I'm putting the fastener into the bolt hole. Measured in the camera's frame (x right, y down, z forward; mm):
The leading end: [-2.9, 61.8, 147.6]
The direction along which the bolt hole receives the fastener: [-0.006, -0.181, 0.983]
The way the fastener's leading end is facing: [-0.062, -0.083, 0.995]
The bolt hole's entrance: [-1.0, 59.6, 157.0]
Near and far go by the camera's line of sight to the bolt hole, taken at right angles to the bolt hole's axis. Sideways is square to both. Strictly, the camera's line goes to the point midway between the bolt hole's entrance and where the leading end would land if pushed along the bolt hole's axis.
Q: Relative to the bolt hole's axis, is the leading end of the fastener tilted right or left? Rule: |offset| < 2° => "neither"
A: left

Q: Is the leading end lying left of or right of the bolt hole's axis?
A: left

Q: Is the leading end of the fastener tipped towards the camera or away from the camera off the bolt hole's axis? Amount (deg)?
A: away, 6°

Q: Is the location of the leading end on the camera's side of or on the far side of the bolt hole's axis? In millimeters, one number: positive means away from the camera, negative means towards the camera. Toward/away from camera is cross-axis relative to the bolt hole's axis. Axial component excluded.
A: +1
